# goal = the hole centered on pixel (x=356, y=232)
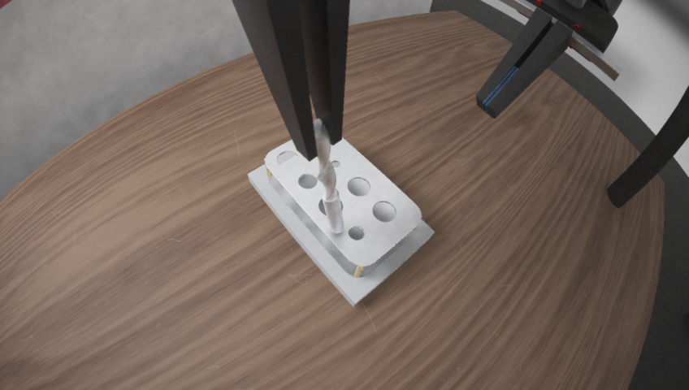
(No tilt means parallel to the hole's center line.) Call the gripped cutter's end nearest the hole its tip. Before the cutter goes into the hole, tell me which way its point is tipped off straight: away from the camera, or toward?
Away

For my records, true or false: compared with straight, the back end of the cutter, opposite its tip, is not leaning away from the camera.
True

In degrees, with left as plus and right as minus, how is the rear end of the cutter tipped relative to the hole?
+9°

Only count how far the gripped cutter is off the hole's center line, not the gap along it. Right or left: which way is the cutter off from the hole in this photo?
It's off to the left.

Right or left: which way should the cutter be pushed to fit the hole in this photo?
It should be pushed to the right.

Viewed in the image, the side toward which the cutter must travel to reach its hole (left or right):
Right
